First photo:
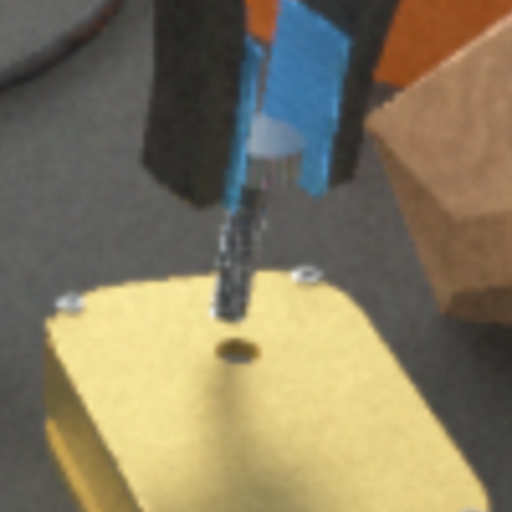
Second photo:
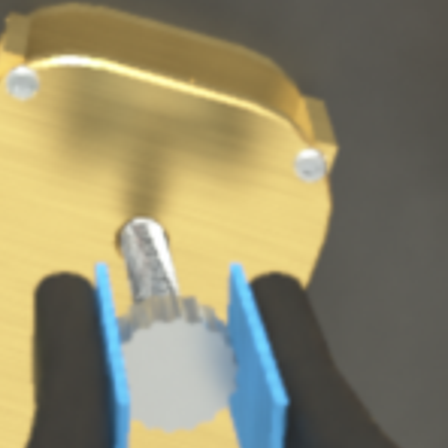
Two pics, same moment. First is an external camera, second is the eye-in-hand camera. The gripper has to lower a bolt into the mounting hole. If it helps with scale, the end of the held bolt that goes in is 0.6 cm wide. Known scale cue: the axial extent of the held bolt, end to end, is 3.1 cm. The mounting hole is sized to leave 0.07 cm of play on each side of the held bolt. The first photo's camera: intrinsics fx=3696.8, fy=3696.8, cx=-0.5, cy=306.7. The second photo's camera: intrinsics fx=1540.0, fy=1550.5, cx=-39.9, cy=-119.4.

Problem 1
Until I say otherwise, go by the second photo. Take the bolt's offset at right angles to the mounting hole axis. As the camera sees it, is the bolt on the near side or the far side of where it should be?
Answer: the near side
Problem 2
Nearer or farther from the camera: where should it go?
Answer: farther
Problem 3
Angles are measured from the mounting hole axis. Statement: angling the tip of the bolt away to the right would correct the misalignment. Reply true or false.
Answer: true
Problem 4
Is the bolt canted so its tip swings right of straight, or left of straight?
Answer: Left
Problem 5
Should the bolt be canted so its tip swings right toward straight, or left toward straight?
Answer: Right
